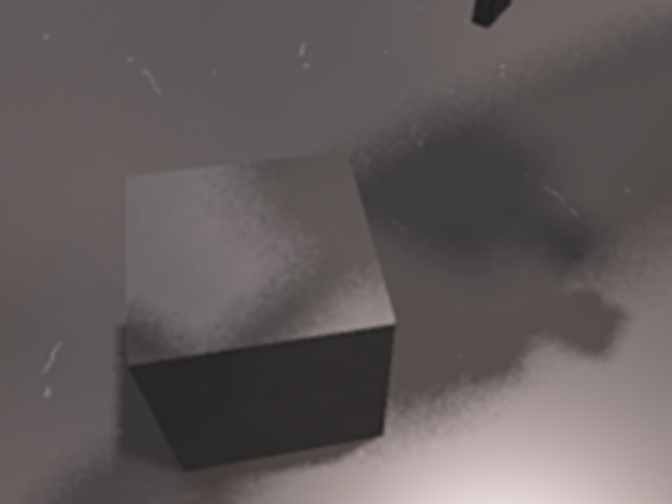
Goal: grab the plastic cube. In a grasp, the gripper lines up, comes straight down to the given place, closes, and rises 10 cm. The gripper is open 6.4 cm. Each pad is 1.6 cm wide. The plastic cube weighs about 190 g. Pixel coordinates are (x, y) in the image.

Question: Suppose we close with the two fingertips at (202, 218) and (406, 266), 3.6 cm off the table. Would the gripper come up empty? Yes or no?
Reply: Yes
